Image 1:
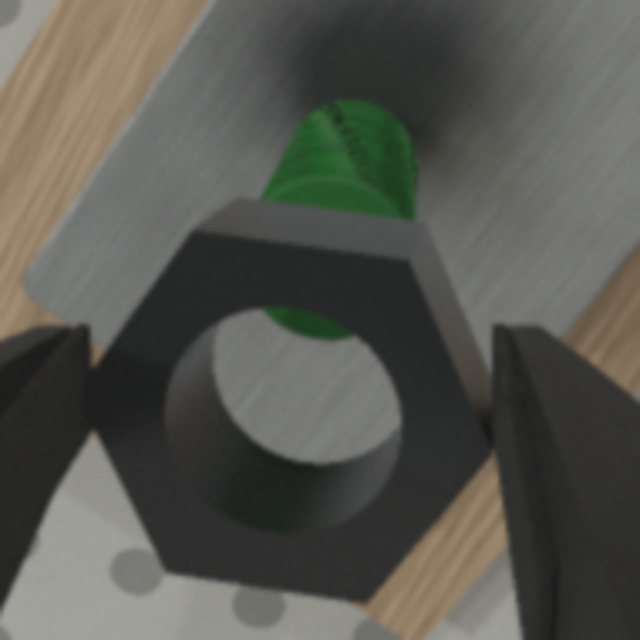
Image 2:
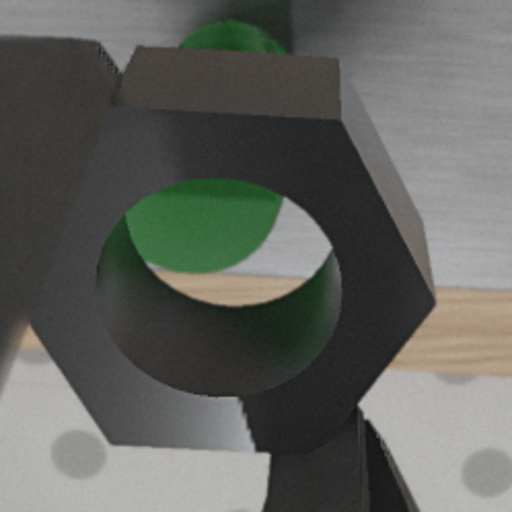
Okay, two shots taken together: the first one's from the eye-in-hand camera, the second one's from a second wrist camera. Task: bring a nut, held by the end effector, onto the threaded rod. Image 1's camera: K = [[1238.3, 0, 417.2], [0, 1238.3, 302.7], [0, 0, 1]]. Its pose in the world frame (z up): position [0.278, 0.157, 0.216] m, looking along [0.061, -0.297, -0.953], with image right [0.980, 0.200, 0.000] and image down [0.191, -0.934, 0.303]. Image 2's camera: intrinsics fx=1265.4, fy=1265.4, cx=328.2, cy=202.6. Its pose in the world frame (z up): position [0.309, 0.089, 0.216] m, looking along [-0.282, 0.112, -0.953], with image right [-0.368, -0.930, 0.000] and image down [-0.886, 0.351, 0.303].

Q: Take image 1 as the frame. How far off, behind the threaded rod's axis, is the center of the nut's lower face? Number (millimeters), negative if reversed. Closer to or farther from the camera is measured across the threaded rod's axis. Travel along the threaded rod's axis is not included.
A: 6
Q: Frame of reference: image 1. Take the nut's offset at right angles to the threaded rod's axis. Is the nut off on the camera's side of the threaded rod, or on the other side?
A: the other side
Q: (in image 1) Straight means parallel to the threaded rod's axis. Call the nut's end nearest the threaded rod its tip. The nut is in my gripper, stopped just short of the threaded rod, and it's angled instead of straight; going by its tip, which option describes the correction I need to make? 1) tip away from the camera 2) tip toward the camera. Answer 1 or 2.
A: 2
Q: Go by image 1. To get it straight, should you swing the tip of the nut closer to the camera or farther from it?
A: closer
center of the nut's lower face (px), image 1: (315, 365)
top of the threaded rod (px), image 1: (327, 261)
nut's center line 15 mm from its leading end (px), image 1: (286, 415)
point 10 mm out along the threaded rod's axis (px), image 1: (320, 287)
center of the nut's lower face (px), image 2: (232, 210)
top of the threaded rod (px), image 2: (193, 194)
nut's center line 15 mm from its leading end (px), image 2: (220, 281)
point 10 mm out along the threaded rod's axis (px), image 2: (183, 223)
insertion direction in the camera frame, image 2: [0.00, -0.30, 0.95]
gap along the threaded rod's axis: 16 mm
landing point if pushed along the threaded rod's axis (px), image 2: (243, 165)
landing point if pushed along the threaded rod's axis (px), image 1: (326, 316)
